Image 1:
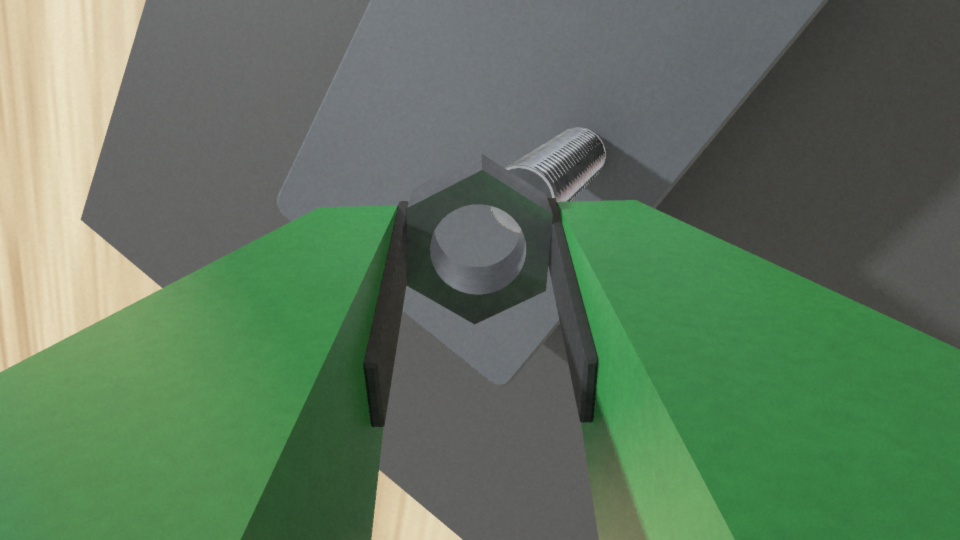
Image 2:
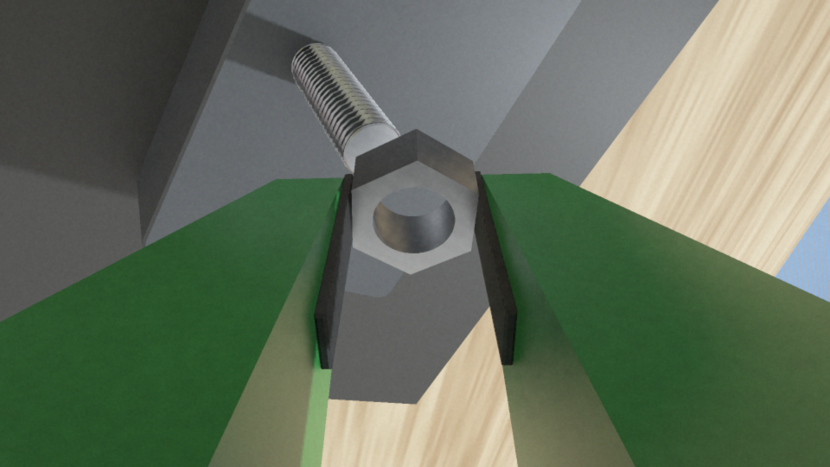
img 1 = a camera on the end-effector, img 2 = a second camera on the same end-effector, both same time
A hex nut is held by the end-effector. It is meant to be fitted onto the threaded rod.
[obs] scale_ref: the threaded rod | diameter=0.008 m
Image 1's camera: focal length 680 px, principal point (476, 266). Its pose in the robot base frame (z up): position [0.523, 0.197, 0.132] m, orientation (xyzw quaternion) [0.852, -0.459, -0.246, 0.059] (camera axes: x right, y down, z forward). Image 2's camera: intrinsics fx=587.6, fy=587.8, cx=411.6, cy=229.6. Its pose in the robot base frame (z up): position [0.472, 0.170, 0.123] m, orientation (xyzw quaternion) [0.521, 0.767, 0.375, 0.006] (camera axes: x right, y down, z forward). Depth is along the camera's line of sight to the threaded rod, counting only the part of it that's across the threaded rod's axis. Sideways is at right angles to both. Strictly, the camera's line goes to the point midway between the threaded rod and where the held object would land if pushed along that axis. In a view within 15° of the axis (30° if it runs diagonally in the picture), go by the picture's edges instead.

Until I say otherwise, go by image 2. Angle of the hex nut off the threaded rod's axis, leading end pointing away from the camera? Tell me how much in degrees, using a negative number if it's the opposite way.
12
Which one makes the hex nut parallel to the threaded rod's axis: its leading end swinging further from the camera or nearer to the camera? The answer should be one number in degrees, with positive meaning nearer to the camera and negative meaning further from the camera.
12
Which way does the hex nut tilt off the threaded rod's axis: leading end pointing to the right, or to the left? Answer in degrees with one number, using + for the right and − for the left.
18
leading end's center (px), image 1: (477, 226)
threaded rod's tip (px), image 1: (520, 200)
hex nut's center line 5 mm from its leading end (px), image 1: (478, 243)
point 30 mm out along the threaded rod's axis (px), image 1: (391, 302)
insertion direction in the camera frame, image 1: [0.37, -0.33, 0.87]
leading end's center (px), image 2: (412, 185)
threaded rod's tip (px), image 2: (373, 151)
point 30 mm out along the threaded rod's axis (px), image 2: (487, 317)
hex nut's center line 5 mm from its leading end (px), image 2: (413, 211)
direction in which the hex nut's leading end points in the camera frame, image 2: [-0.01, -0.61, 0.79]
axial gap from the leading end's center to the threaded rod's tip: 0.0093 m
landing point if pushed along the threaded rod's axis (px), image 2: (384, 146)
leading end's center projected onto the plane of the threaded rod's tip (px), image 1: (508, 203)
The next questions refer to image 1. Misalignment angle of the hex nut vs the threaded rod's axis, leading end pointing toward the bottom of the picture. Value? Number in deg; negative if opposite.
-1
